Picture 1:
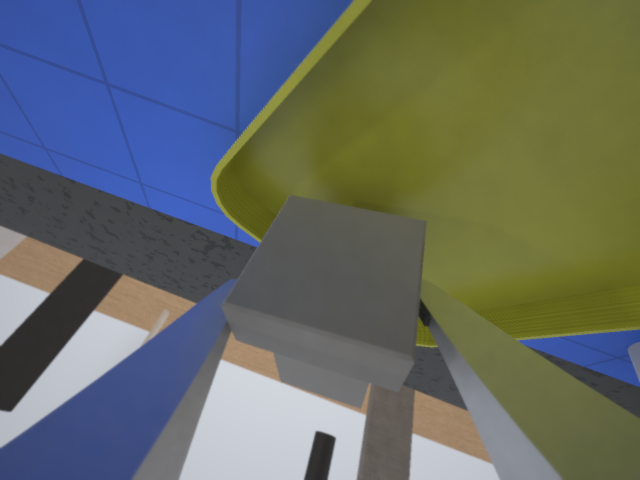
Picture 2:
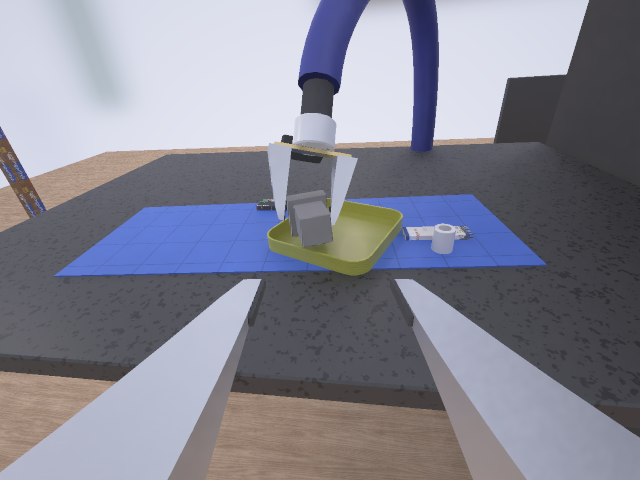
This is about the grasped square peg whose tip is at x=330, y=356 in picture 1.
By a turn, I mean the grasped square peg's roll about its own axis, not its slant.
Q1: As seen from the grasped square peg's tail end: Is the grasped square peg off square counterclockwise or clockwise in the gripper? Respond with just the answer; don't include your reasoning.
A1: Clockwise
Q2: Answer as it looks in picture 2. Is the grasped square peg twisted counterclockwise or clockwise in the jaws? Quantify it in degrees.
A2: Counterclockwise, 17.6°
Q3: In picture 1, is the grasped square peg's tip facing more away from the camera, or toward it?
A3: Away
